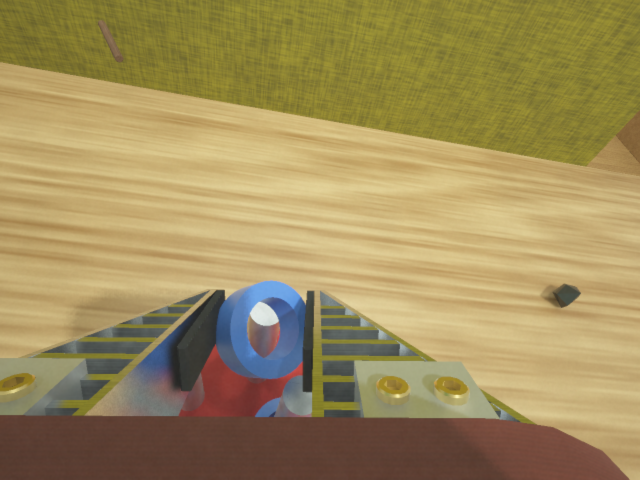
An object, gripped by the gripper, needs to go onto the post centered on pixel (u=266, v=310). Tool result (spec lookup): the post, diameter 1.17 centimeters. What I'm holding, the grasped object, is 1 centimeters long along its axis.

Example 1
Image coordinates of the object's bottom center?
[256, 330]

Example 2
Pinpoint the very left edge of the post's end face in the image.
[249, 308]

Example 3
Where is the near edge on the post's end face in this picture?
[264, 325]

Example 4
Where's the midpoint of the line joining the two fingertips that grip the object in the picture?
[266, 306]

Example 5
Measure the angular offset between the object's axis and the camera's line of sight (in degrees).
30 degrees

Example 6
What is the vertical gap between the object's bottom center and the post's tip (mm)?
10.9 mm

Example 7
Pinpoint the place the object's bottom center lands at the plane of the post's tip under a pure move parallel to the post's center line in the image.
[254, 344]

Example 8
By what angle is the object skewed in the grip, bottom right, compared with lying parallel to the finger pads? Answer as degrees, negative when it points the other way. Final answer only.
-39

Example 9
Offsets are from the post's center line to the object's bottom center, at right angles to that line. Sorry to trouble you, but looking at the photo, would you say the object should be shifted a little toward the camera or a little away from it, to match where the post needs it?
away

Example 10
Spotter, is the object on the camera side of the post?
Yes

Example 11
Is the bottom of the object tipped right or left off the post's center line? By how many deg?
Left, 30 degrees

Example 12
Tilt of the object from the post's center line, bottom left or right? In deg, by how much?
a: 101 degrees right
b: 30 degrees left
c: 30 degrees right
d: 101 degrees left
b

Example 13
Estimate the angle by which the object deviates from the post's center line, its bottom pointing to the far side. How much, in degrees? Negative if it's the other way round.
18

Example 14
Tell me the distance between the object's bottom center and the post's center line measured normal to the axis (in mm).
13.2 mm
